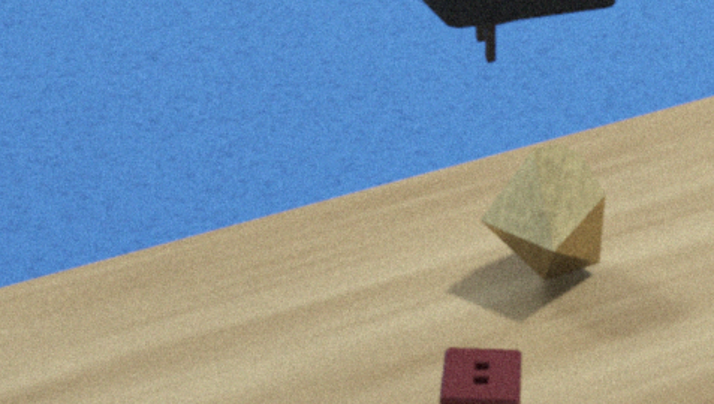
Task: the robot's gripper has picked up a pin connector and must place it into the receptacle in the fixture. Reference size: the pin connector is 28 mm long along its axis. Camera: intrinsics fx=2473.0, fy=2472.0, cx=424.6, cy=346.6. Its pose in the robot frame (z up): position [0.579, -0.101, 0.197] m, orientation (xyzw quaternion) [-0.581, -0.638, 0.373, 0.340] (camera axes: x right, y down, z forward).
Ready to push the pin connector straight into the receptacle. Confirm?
Not yet. Tilt the pin connector's back end 22.5° to the far side, pivoting on its tip. Turn it 21.1° clockwise, as seen from its back end. Then push it straight in.
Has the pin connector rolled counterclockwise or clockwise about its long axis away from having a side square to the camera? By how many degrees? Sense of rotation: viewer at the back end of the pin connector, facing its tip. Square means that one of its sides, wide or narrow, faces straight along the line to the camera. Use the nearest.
Counterclockwise, 18.1°
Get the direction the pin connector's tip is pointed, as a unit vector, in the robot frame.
[-0.38, -0.01, -0.92]
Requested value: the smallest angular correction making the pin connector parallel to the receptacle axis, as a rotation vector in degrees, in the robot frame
[1, -22, 0]
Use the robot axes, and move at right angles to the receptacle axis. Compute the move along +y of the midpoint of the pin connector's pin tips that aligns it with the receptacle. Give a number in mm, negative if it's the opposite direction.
0.0
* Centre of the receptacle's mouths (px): (481, 372)
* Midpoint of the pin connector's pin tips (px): (485, 49)
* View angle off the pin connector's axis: 45.1°
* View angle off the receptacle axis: 60.1°
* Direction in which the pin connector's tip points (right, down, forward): [0.02, 0.62, 0.79]
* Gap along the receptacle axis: 43.1 mm
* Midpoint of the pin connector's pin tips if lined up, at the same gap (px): (485, 49)
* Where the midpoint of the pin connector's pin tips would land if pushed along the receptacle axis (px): (481, 372)
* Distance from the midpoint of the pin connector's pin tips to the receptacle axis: 0.0 mm
